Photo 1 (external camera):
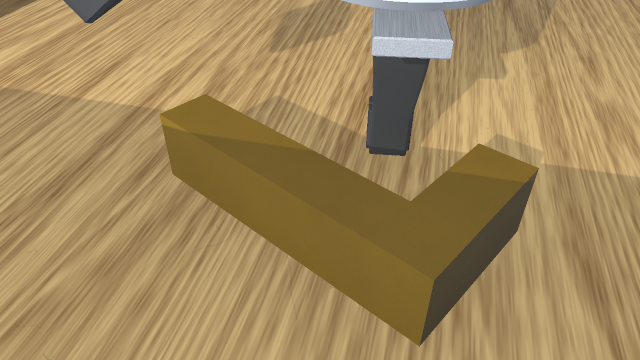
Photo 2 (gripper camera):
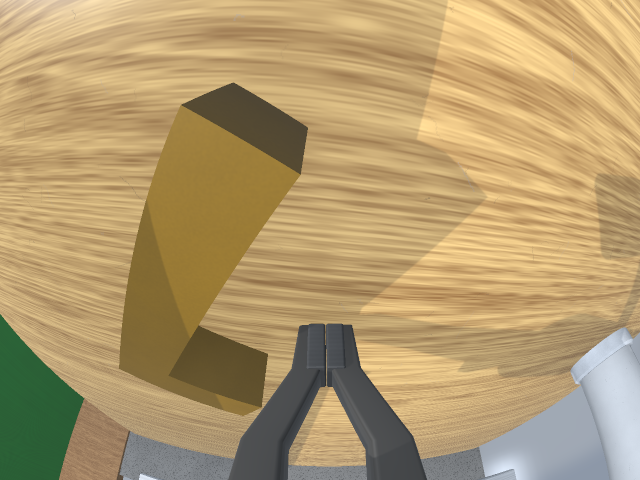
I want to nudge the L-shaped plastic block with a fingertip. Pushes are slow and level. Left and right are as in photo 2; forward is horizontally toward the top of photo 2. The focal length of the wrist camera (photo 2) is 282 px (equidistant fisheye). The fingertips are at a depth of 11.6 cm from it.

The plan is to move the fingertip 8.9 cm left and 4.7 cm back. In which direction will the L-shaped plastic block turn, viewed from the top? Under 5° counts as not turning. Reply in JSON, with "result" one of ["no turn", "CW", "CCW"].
{"result": "CW"}

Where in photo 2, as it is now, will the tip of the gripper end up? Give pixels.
(177, 368)

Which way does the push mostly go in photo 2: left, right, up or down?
left

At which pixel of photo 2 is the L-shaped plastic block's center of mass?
(186, 317)
